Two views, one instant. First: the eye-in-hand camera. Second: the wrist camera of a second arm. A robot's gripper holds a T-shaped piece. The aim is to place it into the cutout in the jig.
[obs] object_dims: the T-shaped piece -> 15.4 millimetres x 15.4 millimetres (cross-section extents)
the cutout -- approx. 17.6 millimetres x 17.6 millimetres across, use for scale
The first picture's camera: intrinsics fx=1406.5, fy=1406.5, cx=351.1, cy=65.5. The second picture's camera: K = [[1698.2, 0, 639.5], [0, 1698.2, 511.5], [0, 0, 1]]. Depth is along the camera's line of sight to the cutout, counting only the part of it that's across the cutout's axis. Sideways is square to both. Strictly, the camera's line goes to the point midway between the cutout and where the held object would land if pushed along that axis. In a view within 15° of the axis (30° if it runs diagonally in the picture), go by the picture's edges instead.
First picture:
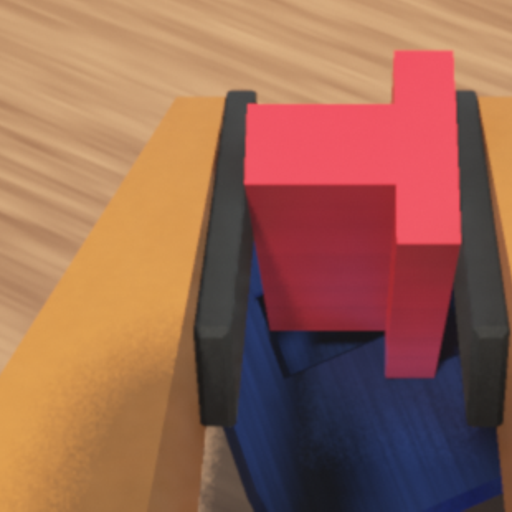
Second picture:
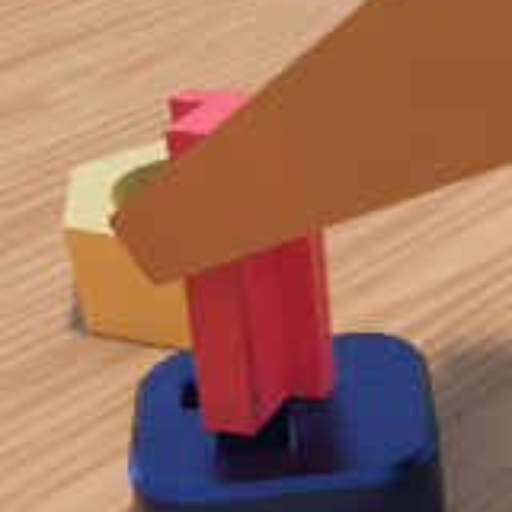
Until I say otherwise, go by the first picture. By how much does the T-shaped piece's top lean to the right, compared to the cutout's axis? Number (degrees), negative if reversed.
7.0
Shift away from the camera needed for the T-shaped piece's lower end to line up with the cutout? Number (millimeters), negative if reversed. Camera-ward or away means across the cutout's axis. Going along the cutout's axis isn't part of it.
0.1
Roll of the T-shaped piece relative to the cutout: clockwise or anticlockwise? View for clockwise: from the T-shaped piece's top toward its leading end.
clockwise
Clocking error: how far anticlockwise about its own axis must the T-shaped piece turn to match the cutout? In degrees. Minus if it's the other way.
21.7
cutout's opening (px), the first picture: [354, 299]
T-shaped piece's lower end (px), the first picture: [351, 298]
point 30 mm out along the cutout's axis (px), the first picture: [305, 183]
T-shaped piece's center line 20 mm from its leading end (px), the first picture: [351, 223]
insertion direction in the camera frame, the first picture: [0.13, 0.45, 0.88]
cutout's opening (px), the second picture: [254, 411]
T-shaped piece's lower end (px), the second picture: [253, 403]
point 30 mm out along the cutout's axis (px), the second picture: [216, 187]
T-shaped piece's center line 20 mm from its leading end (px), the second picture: [236, 248]
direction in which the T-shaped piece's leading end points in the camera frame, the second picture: [-0.01, 0.87, 0.50]
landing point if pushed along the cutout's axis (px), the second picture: [255, 411]
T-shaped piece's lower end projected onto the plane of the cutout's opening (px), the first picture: [353, 301]
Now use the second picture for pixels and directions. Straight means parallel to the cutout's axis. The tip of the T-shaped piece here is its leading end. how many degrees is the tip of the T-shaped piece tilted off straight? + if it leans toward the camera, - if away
+6.8°
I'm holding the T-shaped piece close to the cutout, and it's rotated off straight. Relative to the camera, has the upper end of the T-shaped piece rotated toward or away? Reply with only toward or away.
away
